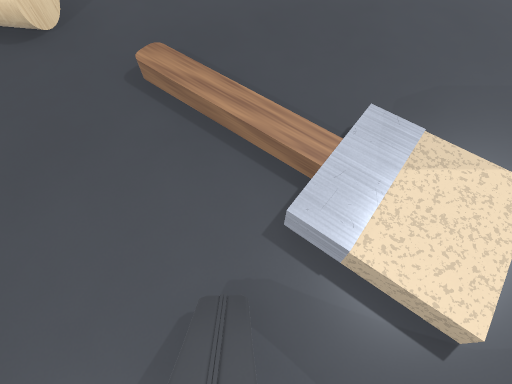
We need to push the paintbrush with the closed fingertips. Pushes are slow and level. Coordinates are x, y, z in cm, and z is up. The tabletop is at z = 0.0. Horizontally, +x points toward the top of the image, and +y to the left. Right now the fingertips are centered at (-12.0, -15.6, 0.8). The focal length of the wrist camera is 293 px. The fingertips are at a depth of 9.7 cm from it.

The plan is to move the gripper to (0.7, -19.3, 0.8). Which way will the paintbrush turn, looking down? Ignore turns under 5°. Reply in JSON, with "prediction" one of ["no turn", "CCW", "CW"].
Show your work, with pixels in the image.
The push goes from (224, 301) to (304, 58).
In the image, it goes mostly up.
The center of mass is at (337, 164).
The push's line passes left of the center of mass.
Pushing up, left of the center of mass, turns it clockwise.
Answer: {"prediction": "CW"}

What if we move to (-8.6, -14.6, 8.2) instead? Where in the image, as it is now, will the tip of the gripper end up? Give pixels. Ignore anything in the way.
(130, 12)

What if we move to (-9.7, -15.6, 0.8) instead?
(226, 236)

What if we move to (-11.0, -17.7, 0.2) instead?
(284, 276)

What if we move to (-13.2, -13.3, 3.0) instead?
(114, 337)

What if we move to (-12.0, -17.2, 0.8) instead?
(270, 301)
